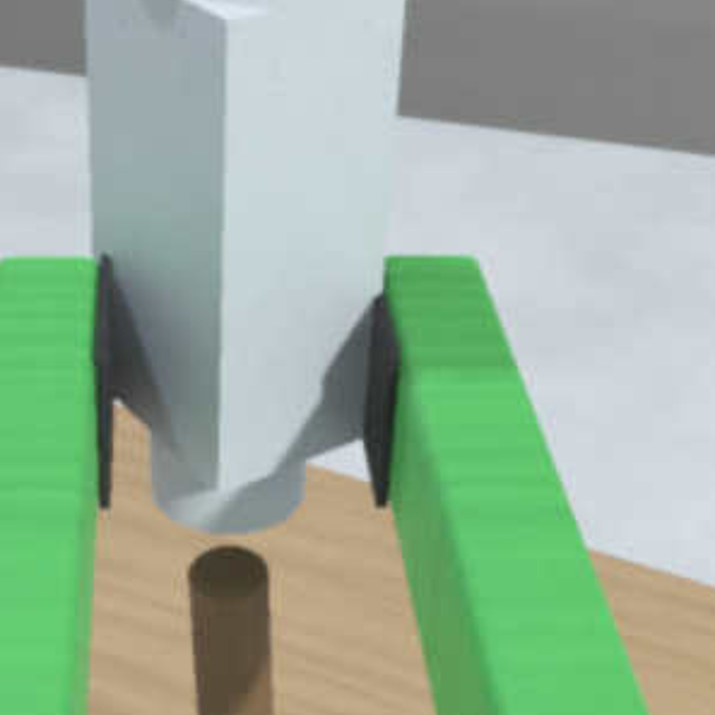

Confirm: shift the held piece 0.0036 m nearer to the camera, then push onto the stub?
Not yet. Tilt the held piece's top 3.3° to the left, pivoting on its bottom. Then make that move, and push it straight on.
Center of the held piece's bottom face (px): [227, 488]
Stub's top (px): [228, 565]
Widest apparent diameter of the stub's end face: 65 px
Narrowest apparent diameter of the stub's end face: 42 px
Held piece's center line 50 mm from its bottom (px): [238, 9]
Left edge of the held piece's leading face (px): [150, 487]
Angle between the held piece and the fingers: 90.0°
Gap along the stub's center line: 0.0070 m
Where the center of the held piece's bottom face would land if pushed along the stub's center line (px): [229, 543]
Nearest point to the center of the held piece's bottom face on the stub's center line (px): [225, 510]
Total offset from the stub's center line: 0.0036 m
